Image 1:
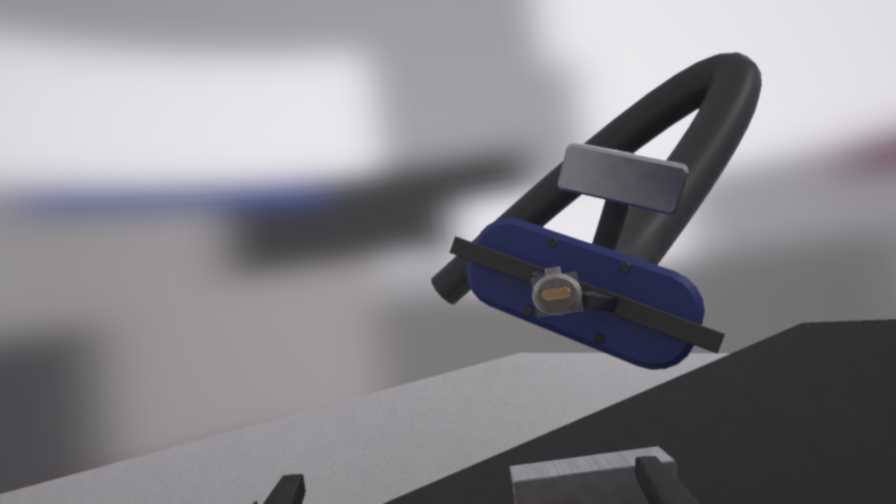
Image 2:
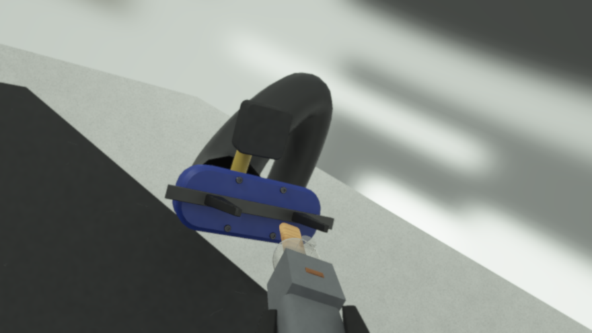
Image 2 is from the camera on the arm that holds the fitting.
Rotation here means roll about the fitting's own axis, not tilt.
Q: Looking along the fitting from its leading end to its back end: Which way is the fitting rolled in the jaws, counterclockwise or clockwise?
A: counterclockwise
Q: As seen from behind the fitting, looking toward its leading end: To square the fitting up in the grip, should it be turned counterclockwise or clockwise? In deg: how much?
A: counterclockwise, 29°
